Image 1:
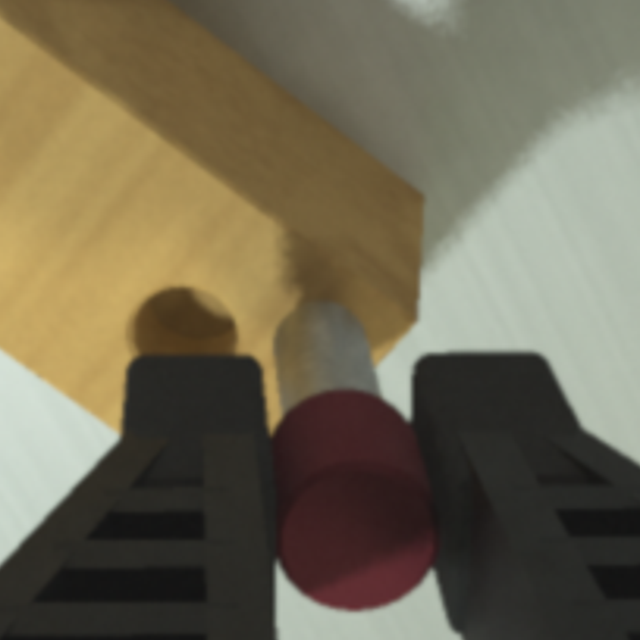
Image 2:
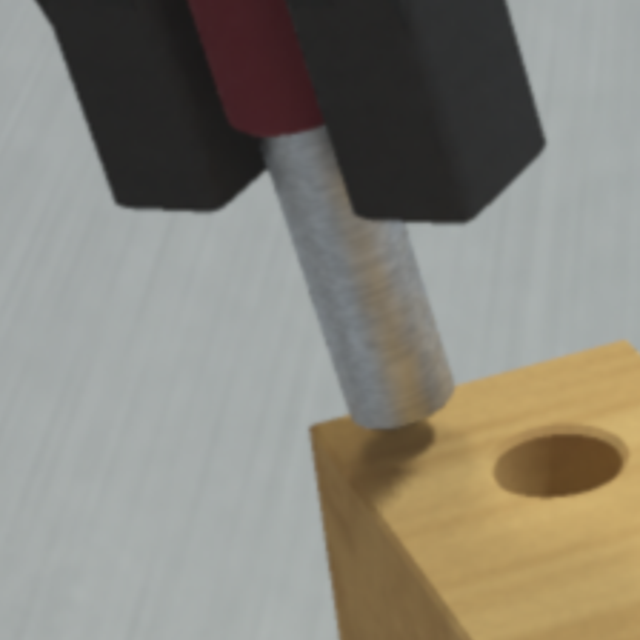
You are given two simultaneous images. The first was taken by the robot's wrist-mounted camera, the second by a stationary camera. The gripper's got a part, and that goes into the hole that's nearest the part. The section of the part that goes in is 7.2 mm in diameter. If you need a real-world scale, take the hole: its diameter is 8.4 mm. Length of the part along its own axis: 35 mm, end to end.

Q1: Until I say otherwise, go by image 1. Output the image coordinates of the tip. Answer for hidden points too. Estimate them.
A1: [319, 343]
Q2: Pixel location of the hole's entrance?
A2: [184, 337]
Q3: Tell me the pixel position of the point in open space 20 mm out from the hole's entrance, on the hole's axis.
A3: [147, 457]
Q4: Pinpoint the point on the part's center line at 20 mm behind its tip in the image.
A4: [339, 443]
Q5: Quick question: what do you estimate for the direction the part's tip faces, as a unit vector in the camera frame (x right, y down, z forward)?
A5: [0.01, -0.36, 0.93]
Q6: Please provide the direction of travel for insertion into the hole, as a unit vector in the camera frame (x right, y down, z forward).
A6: [0.14, -0.45, 0.88]
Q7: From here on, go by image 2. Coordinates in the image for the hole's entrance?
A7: [557, 460]
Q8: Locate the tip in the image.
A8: [403, 403]
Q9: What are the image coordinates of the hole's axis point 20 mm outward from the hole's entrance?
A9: [527, 178]
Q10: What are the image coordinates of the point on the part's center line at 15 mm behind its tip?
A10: [339, 203]
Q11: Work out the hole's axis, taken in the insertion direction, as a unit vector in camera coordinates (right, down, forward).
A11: [0.10, 0.89, 0.45]
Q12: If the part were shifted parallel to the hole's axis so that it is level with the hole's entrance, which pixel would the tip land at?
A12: [407, 437]
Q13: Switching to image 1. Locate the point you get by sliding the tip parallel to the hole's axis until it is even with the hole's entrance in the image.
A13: [321, 330]
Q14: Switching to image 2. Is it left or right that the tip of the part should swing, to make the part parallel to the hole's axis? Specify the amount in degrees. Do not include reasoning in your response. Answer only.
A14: 9° left
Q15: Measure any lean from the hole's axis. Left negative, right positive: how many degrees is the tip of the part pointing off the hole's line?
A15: 9°
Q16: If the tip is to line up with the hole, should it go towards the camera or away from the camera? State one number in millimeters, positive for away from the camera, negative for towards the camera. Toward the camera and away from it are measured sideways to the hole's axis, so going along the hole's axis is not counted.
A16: -5.3
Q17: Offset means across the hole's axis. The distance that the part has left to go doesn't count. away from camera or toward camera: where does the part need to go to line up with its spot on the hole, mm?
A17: toward camera, 5.3 mm
